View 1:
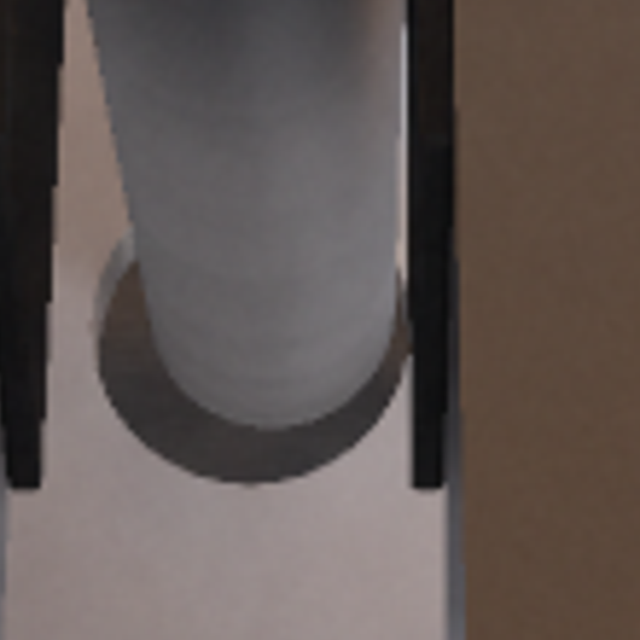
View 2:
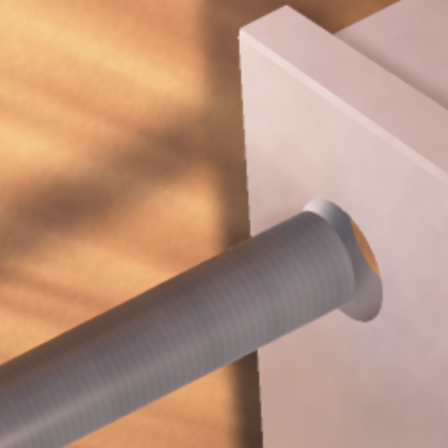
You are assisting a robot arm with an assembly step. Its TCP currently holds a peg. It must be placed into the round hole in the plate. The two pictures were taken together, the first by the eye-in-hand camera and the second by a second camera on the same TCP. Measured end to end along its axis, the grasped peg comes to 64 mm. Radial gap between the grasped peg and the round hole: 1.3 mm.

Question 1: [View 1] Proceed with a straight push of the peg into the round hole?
Yes. It's lined up and straight, so guide it straight in.

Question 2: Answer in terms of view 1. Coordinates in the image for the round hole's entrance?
(251, 326)

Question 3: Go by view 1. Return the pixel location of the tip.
(272, 305)

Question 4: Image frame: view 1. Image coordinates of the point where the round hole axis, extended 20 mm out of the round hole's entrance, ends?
(236, 179)

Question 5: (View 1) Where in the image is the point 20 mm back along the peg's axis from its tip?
(259, 155)

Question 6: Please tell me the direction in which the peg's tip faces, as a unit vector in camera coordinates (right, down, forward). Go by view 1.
[0.00, 0.32, 0.95]

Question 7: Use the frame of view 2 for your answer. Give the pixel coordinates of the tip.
(323, 258)

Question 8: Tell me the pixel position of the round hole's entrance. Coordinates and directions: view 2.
(340, 260)

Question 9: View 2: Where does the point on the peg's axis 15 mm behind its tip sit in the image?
(158, 341)

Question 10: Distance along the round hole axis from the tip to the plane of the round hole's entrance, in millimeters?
1 mm

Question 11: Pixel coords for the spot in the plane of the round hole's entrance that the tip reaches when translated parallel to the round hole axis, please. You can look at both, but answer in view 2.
(337, 251)

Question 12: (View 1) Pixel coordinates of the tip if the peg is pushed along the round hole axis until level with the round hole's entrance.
(272, 314)

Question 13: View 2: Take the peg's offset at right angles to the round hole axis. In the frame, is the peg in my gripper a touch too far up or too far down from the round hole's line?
up

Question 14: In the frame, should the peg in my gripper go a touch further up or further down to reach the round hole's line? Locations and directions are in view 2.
down
